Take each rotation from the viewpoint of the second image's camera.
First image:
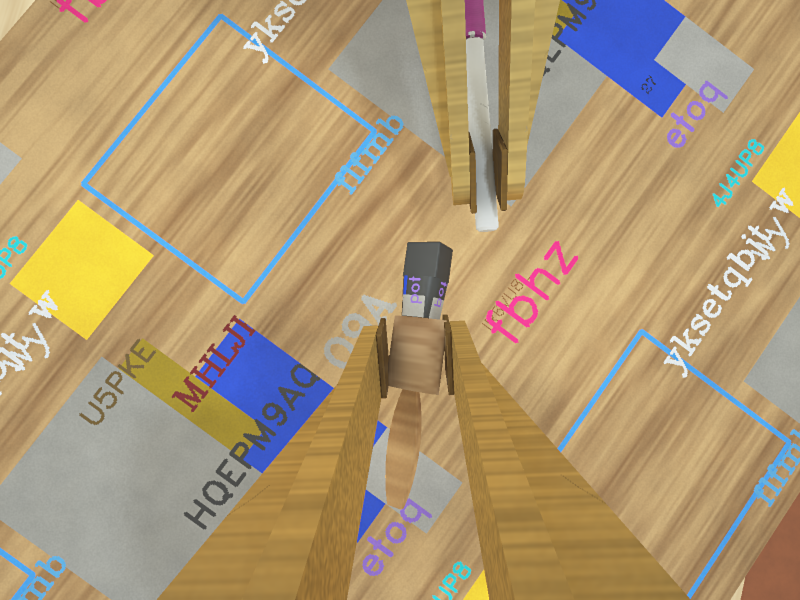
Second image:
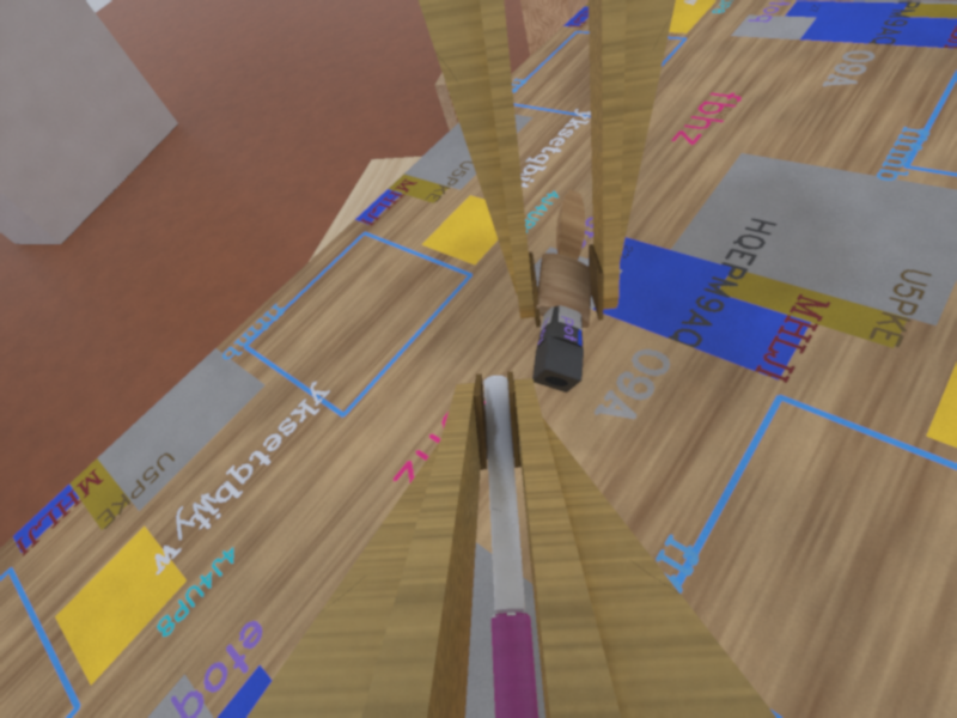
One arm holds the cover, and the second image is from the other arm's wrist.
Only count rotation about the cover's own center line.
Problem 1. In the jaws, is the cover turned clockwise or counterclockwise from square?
clockwise
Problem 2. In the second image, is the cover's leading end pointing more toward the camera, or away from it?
toward
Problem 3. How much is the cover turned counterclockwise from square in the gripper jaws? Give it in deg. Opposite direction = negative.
-28
